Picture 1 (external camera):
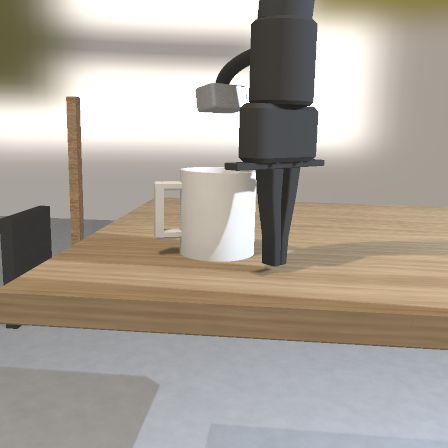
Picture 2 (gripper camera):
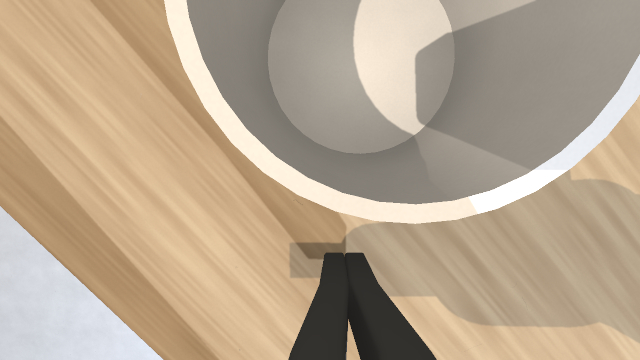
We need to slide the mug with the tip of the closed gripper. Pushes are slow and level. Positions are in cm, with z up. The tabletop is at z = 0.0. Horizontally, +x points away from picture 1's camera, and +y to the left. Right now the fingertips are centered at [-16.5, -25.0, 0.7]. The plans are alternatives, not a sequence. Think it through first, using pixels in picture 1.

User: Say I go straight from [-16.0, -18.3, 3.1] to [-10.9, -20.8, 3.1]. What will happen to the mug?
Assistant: Center of mass: [212, 217]
Path: [205, 236] to [230, 227]
Looking along the push, its line passes 2.2 cm right of the center of mass.
Pushing on the right turns it counterclockwise.
Answer: It slides, and turns counterclockwise by about 40° (seen from above).

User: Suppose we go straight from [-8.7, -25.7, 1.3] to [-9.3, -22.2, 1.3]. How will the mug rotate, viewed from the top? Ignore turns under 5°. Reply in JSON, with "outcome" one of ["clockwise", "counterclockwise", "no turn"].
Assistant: Center of mass: [212, 217]
Path: [273, 239] to [242, 239]
The line of the push goes through the center of mass.
That leaves almost no lever to turn it.
Answer: {"outcome": "no turn"}

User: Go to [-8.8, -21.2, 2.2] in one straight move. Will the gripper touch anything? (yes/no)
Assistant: Path of the gripper's tip: [274, 263] to [233, 231]
Height above the table: 0.7 cm to 2.2 cm
After 4.0 cm, a finger hits the mug at [245, 172].
Answer: yes
